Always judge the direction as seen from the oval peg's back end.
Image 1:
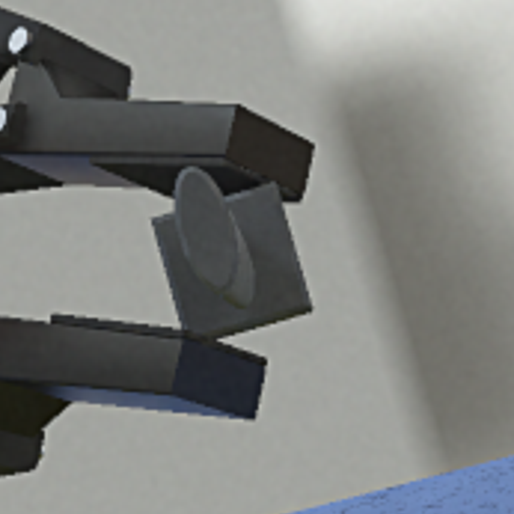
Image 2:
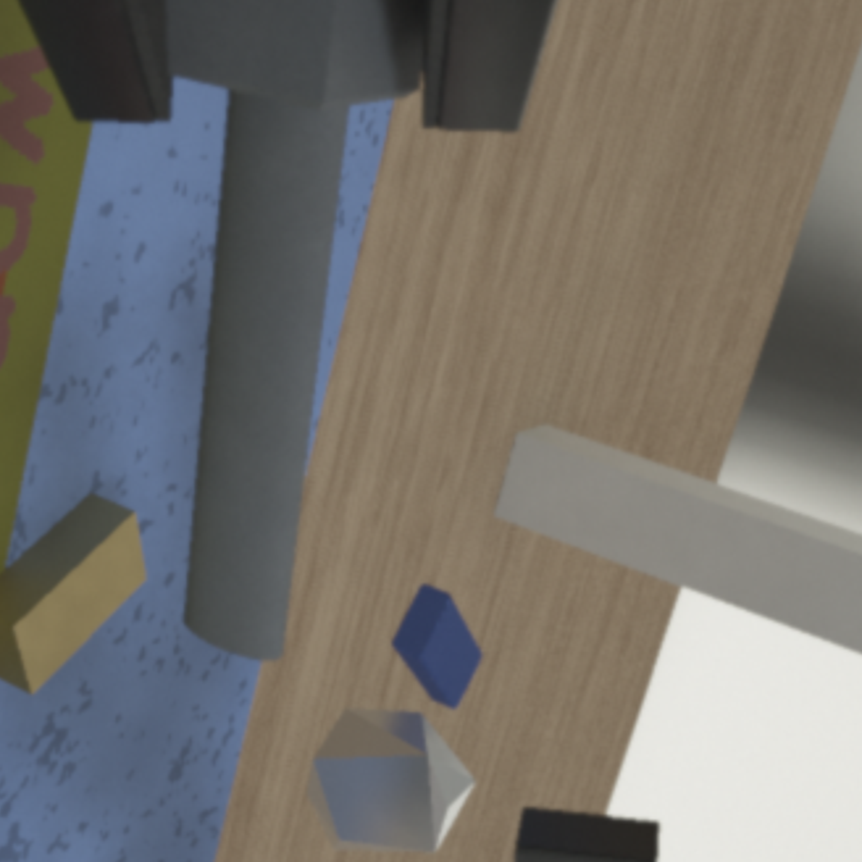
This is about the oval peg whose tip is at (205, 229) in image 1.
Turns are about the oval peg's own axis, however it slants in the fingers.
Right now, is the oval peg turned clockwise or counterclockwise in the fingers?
Clockwise
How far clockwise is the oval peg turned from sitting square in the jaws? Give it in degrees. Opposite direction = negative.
28.4
